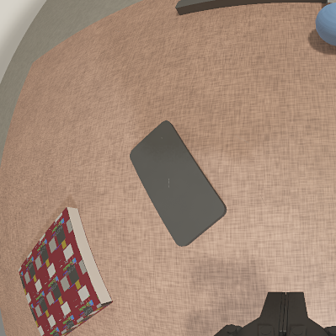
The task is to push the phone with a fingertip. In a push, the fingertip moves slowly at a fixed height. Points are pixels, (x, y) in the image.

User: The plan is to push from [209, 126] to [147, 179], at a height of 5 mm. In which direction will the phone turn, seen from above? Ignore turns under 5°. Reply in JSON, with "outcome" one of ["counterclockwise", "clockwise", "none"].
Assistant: {"outcome": "counterclockwise"}
